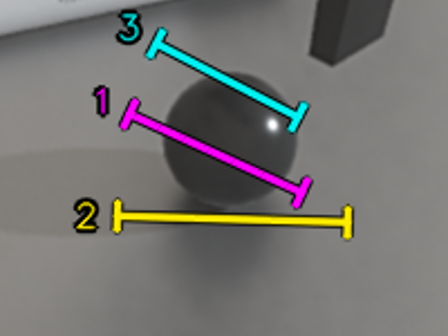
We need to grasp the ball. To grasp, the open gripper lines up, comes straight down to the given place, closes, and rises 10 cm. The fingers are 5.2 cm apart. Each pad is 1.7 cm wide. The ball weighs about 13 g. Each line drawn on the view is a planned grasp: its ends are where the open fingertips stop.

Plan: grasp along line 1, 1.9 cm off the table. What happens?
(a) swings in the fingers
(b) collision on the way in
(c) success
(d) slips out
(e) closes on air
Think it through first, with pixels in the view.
Open fingertips: (129, 114) and (301, 192)
Way in: clear.
The fingers overlap it by 1.6 cm from their tips.
Width at the pads: 3.4 cm
Once gripped, the pads press on it about 10° from head-on.
Weight: about 13 g
Center of mass: (229, 139), 0.8 cm horizontally from the middle of where it's gripped
The pads can hold that.
Answer: c
